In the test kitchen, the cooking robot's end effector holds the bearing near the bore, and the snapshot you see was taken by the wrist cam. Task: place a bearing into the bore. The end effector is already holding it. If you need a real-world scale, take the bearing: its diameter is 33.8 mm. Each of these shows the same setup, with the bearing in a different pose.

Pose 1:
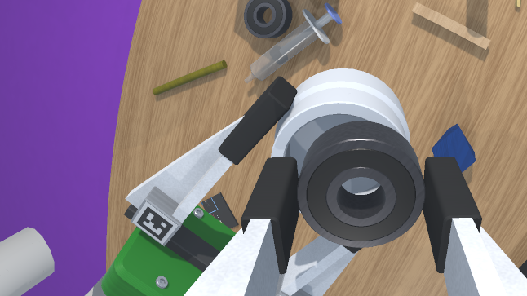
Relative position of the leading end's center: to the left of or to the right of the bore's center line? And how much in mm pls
right, 6.0 mm

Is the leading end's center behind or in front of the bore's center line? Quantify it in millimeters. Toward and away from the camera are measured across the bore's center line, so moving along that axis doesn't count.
in front, 0.5 mm

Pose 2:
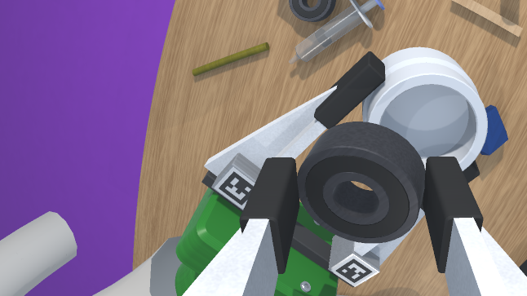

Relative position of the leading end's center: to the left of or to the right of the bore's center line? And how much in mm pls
left, 21.2 mm

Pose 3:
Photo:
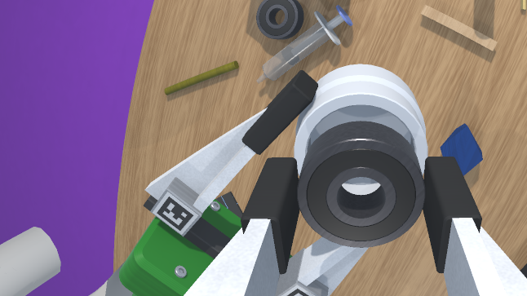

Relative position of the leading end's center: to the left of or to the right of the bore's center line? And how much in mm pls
0.0 mm

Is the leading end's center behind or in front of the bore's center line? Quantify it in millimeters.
0.0 mm

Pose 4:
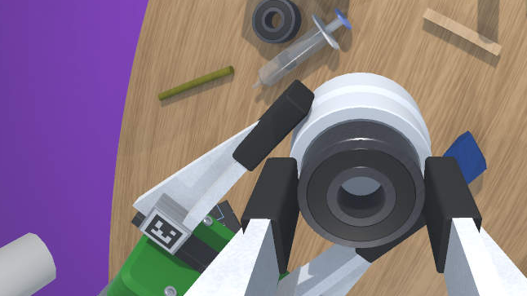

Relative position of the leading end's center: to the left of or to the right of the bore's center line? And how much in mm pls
0.0 mm

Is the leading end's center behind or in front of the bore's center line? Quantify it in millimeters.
0.0 mm

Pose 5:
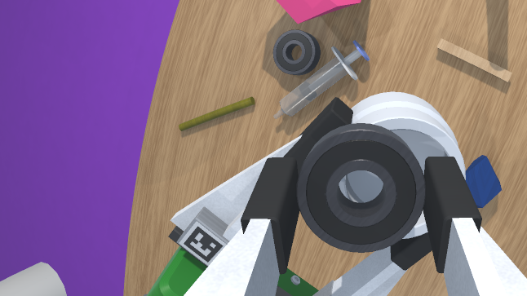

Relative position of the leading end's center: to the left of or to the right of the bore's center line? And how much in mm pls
left, 11.5 mm

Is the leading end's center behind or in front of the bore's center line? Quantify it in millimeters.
in front, 5.8 mm
